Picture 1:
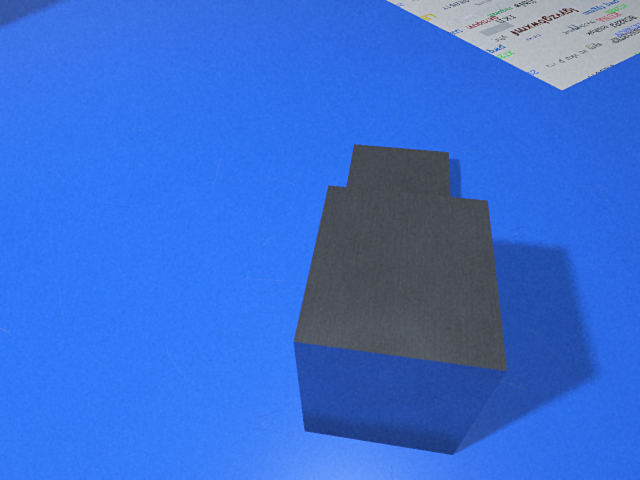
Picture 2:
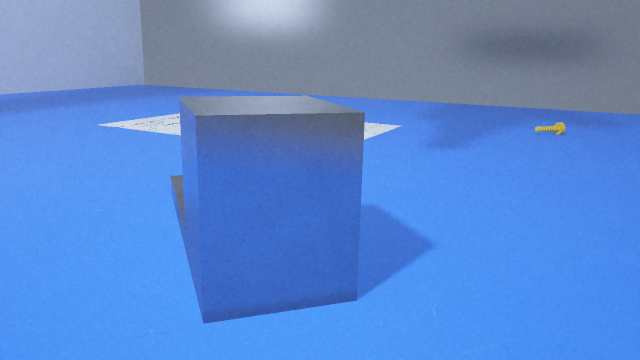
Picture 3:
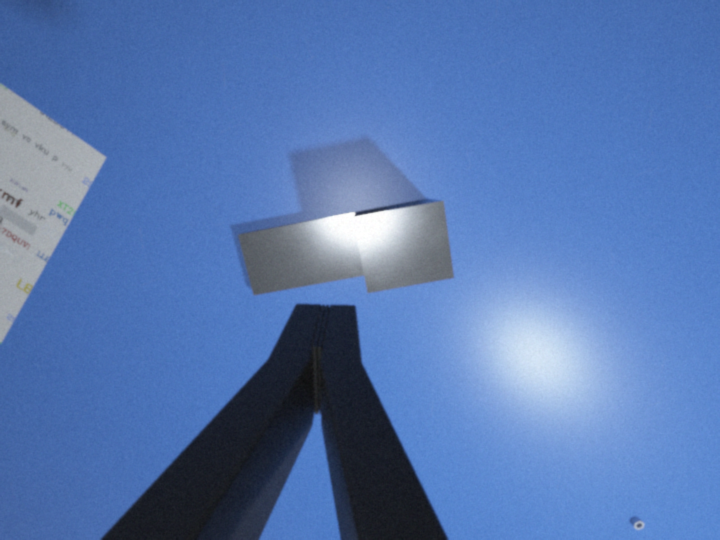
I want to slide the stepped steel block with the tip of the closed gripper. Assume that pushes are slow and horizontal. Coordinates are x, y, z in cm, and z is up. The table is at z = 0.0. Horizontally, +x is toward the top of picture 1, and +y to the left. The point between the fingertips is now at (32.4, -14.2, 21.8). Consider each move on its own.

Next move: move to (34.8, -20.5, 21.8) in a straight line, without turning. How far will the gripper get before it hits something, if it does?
All the way

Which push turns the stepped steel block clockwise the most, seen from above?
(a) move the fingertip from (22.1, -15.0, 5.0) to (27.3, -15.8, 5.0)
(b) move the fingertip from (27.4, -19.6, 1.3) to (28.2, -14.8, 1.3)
(b)

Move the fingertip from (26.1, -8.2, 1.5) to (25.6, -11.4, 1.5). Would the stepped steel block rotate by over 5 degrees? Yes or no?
Yes
